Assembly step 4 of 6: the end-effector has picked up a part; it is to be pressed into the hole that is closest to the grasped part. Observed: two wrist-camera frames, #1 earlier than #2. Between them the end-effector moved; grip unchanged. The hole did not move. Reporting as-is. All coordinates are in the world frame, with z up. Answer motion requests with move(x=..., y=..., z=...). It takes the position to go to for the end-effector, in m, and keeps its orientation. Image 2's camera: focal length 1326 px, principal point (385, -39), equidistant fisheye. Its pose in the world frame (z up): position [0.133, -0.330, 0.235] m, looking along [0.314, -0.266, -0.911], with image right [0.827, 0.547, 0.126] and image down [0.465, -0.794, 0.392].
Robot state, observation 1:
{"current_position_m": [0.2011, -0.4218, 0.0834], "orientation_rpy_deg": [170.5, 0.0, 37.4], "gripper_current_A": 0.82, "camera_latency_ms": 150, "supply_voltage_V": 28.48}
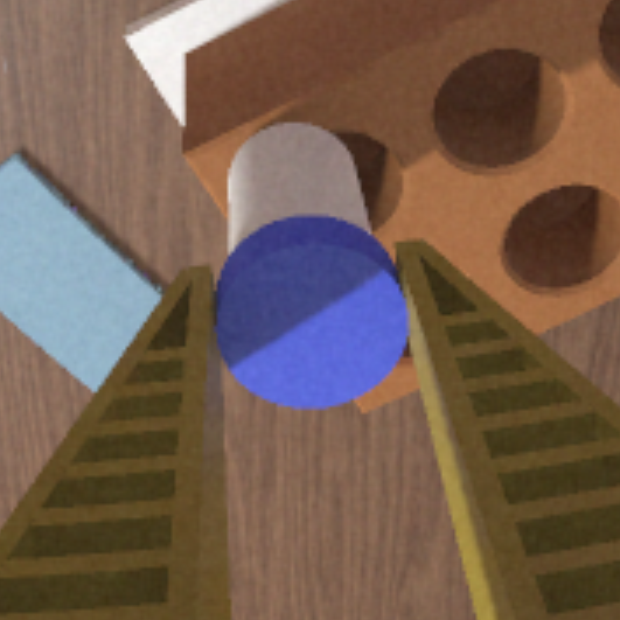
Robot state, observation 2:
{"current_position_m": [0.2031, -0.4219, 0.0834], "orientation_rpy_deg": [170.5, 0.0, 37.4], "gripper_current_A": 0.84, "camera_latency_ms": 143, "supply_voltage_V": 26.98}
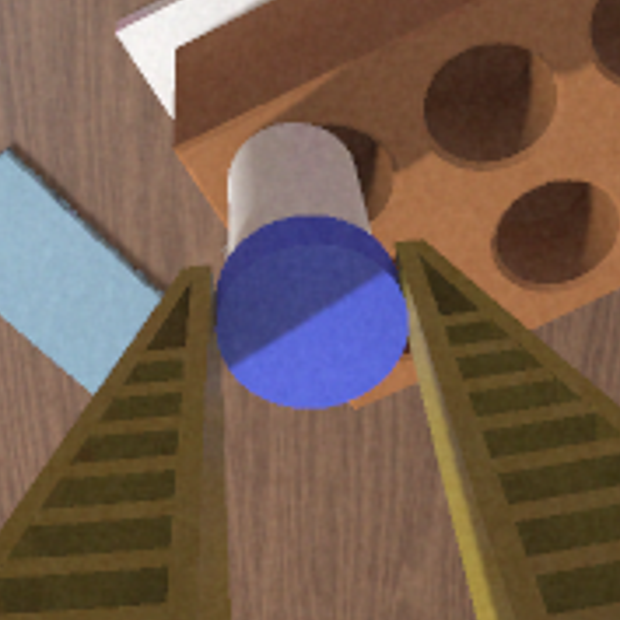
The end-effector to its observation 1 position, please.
move(x=0.2011, y=-0.4218, z=0.0834)
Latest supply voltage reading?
26.98 V
